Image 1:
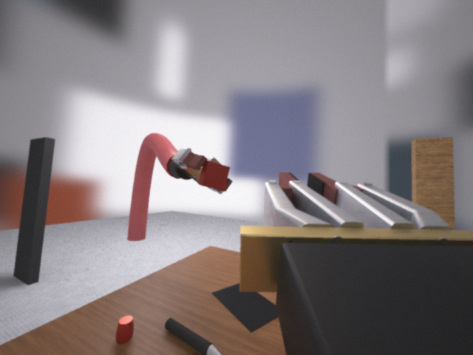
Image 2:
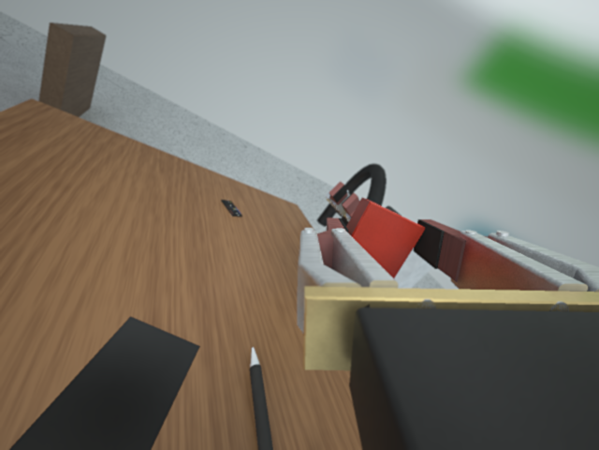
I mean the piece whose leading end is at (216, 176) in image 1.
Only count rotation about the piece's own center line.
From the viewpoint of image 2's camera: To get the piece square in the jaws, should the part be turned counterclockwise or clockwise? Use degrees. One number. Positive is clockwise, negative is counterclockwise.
-24
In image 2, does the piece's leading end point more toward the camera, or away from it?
away
